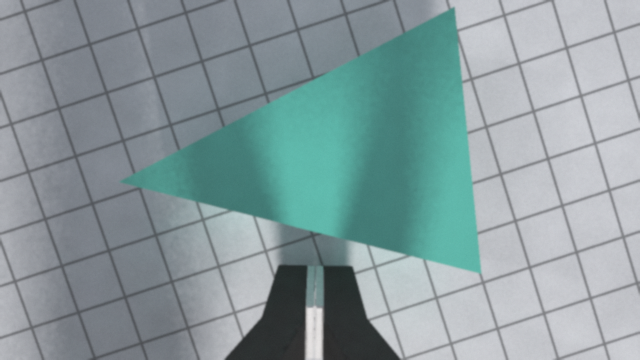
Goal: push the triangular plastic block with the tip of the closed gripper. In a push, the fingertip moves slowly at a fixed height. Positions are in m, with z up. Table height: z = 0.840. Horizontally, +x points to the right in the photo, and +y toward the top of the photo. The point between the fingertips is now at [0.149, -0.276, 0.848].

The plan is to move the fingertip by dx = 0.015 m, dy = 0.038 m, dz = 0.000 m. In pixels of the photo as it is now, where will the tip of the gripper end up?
[364, 171]

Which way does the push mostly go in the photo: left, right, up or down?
up

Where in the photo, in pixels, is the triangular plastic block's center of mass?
[347, 156]

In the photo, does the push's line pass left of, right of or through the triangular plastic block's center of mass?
Right of it

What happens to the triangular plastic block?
It slides, and turns counterclockwise by about 15° (seen from above).

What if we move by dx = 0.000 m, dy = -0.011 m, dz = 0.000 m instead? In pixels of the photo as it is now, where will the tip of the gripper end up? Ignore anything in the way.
[315, 324]

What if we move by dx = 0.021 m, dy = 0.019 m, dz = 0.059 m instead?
[443, 294]
